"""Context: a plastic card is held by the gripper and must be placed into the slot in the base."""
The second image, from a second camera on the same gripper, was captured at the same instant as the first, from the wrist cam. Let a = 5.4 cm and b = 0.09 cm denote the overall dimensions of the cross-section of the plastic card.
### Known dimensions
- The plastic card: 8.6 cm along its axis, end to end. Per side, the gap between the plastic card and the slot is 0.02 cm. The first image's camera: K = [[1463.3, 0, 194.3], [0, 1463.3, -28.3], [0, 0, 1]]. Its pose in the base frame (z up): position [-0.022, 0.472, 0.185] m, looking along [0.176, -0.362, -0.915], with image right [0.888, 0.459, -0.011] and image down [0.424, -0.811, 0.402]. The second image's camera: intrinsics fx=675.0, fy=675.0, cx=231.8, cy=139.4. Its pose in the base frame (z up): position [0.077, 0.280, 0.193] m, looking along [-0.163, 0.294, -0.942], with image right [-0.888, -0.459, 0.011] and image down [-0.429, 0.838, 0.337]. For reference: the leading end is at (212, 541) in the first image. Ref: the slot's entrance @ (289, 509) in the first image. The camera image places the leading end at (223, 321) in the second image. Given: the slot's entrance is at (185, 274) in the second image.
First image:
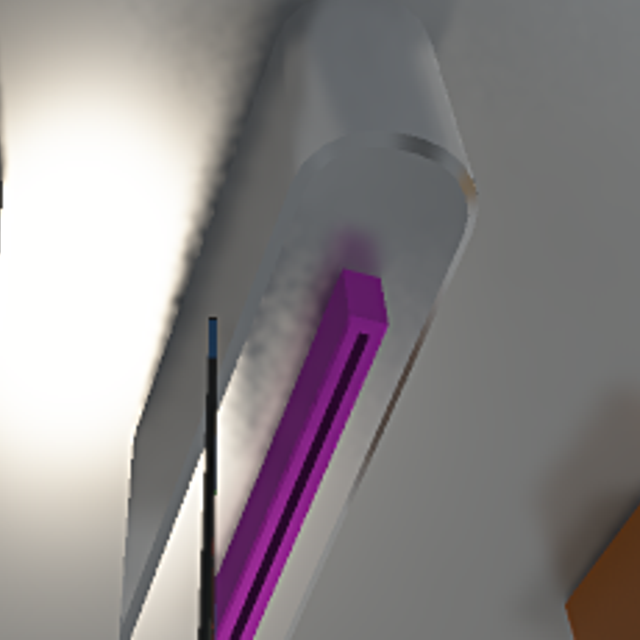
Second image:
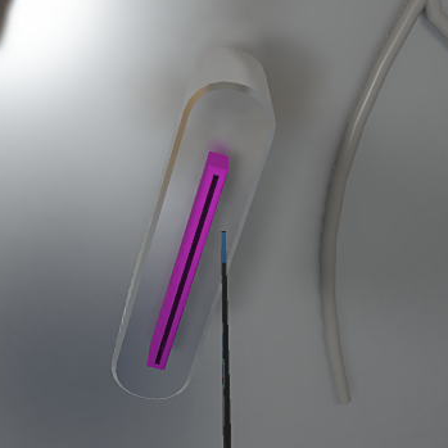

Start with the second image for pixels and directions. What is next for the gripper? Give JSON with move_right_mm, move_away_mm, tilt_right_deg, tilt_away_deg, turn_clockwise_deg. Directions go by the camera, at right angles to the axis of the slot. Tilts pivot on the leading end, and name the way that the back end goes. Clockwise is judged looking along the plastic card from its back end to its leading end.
{"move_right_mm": -9.7, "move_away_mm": -5.2, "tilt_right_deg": -2, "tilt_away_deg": -12, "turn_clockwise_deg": 17}
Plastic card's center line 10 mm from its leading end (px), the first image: (210, 596)
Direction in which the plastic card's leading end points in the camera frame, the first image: [0.03, -0.20, 0.98]
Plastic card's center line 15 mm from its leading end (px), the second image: (224, 375)
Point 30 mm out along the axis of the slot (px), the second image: (176, 353)
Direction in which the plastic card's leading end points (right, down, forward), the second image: [-0.03, -0.53, 0.85]
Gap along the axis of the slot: 11 mm
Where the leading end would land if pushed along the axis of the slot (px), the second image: (223, 295)
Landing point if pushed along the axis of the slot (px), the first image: (212, 471)

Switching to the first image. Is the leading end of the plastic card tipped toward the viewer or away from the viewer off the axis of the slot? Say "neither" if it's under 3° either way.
Away

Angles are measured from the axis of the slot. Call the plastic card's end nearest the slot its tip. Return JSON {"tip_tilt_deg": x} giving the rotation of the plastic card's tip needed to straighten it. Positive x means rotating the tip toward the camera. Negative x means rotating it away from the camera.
{"tip_tilt_deg": 12}
